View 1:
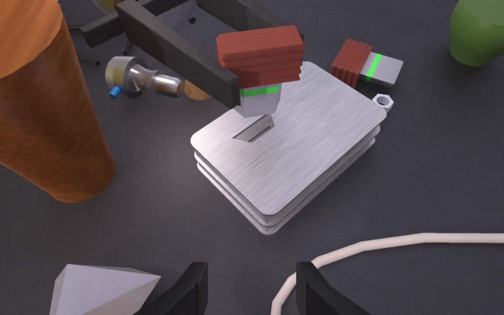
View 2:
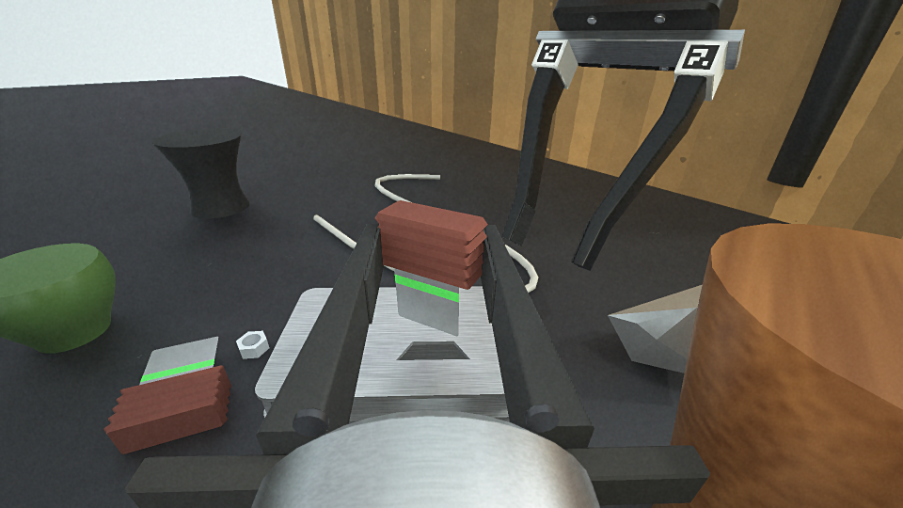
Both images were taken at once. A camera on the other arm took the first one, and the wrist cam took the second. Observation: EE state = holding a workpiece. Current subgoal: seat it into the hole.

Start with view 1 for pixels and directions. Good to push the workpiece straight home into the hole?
Not yet. Roll the workpiece 30° counterclockwise, as seen from its upper end. Then slide it straight in.
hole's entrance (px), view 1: (257, 129)
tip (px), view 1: (257, 110)
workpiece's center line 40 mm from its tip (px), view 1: (260, 50)
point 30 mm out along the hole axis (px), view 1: (257, 92)
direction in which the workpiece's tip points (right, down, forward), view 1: [-0.01, 0.56, 0.83]
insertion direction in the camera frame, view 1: [0.02, 0.57, 0.82]
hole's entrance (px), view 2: (433, 350)
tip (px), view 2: (432, 320)
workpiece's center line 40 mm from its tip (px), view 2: (430, 230)
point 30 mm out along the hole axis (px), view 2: (432, 293)
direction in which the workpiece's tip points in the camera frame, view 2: [0.00, 0.87, 0.49]
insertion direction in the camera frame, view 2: [-0.02, 0.86, 0.51]
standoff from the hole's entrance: 17 mm
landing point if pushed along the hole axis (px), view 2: (433, 349)
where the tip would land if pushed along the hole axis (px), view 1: (257, 129)

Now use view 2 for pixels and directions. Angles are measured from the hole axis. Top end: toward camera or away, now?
away

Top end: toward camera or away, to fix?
toward

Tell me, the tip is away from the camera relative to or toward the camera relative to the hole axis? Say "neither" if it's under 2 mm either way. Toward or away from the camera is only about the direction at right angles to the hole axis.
neither
